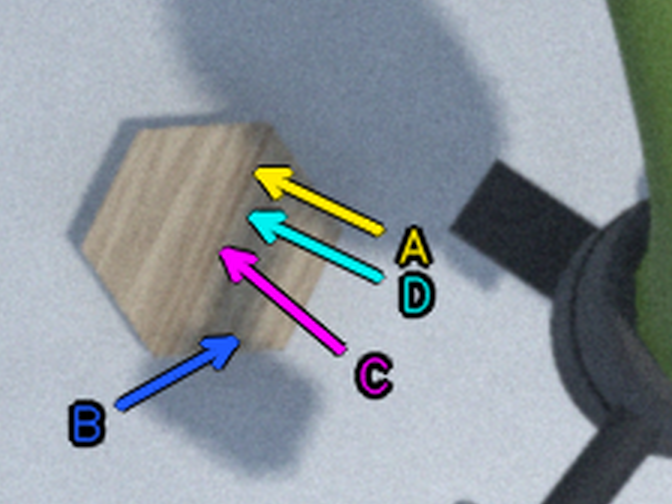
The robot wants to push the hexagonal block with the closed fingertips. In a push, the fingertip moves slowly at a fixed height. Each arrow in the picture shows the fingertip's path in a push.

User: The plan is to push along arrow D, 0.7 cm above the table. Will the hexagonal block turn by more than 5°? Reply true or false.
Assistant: true
